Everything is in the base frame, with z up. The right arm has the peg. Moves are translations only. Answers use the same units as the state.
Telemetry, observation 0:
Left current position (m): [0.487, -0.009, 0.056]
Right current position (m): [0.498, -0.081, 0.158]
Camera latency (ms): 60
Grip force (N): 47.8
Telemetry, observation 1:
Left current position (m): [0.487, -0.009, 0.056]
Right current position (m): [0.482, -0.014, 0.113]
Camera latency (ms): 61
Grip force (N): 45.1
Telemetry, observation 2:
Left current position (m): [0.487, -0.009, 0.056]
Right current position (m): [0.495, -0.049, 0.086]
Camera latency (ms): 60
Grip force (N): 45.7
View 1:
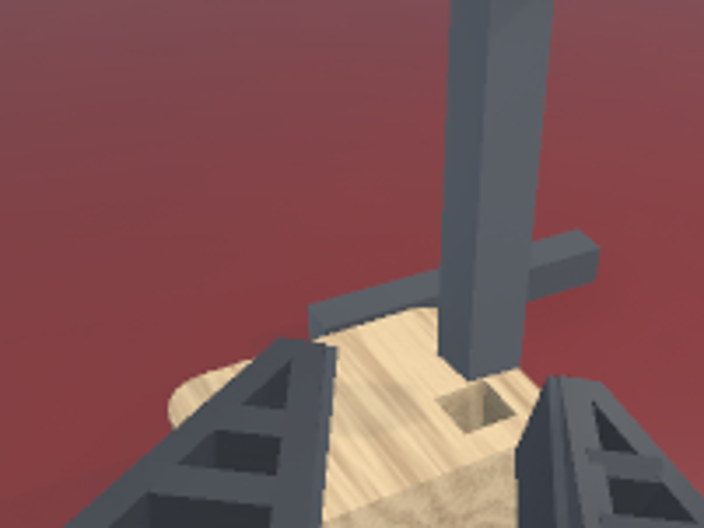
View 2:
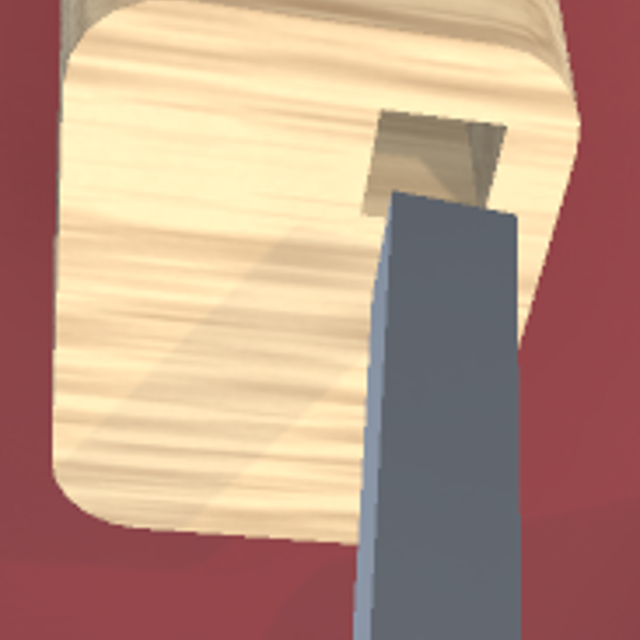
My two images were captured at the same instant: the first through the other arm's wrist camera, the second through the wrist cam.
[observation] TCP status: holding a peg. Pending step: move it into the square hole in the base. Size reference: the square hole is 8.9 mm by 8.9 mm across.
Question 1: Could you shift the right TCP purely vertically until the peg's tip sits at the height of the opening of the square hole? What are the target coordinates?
[0.495, -0.049, 0.078]
